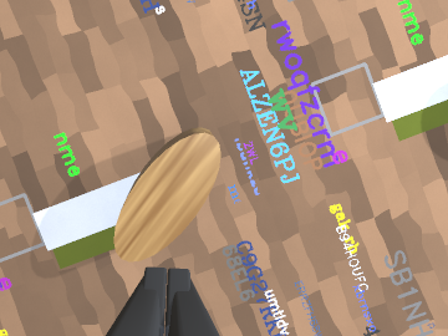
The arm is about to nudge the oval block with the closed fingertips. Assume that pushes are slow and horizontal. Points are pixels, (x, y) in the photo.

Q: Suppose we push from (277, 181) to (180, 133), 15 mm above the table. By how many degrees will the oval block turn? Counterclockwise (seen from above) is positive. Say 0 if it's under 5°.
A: 37
